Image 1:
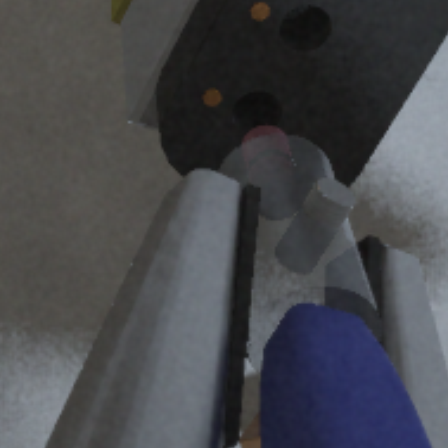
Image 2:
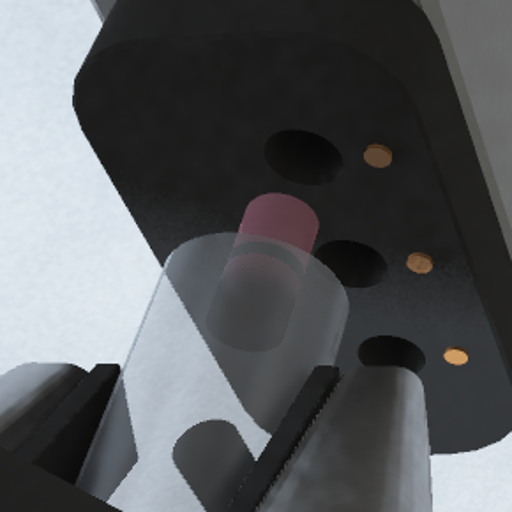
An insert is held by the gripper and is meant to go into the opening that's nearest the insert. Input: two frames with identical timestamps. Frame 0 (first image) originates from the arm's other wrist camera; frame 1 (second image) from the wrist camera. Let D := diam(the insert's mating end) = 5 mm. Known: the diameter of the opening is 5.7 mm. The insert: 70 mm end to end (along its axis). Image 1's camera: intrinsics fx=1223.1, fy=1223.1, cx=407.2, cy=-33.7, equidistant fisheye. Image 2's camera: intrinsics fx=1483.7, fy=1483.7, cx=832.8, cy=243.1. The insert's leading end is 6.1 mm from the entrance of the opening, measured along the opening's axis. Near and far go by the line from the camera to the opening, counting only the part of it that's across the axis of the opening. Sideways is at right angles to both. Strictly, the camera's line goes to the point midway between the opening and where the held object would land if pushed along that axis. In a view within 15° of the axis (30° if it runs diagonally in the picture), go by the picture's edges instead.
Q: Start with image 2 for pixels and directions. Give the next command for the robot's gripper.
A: It's lined up and straight, so slide it straight in.

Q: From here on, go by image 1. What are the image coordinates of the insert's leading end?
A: (264,143)

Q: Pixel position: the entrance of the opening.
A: (257,113)

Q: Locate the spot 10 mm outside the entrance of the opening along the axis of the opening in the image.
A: (269,163)

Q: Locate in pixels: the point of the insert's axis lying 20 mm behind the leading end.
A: (293,260)

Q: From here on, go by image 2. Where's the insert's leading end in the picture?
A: (283,216)

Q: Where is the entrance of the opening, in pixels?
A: (303,158)

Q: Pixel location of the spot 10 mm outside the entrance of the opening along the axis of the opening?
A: (269,256)

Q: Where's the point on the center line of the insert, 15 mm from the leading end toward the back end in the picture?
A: (226,382)

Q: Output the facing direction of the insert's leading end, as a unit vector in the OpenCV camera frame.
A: [-0.01, -0.73, 0.69]

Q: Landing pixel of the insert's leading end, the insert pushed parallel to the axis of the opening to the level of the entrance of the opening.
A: (303,158)

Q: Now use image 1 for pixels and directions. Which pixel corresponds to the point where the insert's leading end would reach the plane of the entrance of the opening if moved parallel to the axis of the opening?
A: (257,113)
